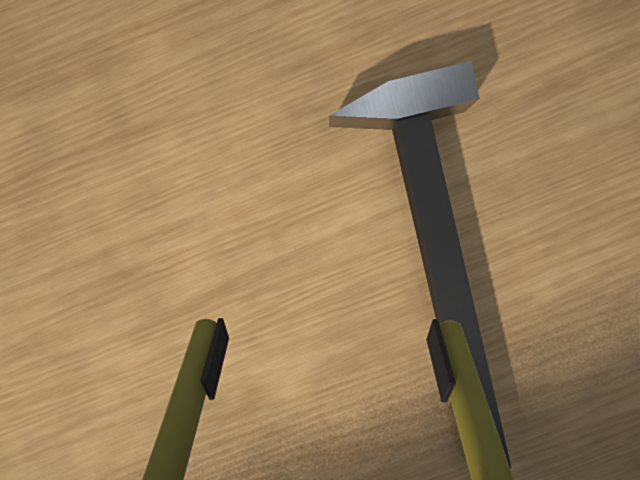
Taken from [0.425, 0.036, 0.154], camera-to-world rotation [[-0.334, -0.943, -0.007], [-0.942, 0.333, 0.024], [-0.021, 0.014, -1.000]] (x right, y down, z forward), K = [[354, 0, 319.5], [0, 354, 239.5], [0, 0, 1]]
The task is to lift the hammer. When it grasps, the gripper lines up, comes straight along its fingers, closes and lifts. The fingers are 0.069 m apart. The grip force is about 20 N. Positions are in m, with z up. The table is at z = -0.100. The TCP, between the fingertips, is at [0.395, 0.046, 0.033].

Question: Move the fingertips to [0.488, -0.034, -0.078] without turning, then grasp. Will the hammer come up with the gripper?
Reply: No

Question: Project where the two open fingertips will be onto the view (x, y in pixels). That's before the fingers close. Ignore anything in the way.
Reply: [342, 107] and [449, 106]

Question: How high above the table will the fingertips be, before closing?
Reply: 0.022 m
